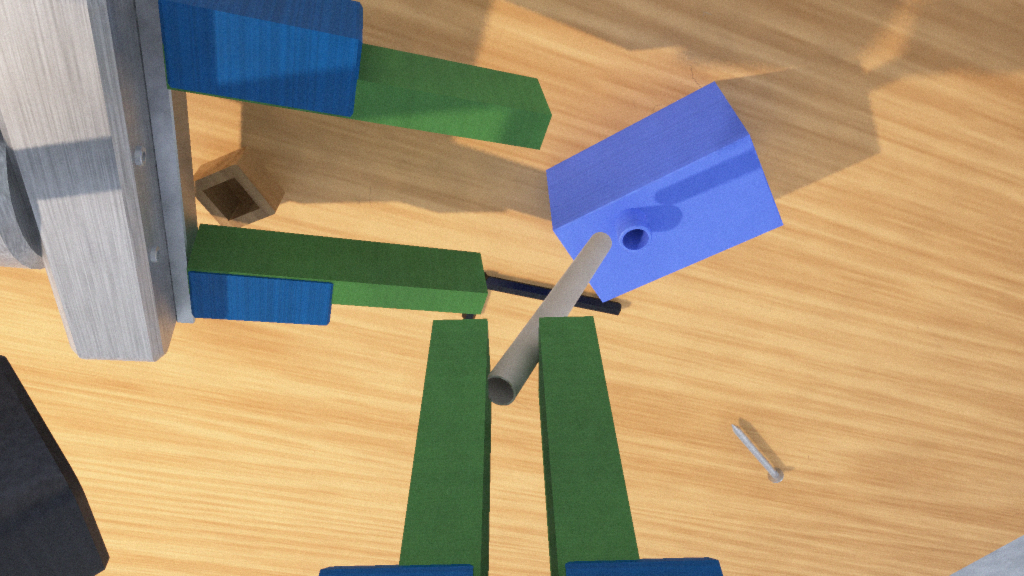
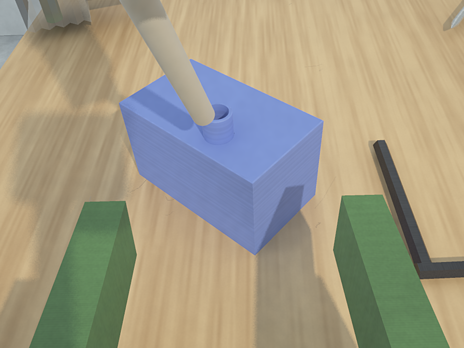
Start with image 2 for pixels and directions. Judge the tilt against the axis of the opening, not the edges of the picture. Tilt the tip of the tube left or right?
Left
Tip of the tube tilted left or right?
Right
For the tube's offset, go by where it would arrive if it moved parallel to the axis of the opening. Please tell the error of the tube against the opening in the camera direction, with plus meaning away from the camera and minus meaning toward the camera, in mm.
-15.4 mm
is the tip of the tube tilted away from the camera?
yes
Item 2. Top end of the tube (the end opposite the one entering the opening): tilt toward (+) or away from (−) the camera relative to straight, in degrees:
25°
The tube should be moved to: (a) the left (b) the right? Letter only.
b
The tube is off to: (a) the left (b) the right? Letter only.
a
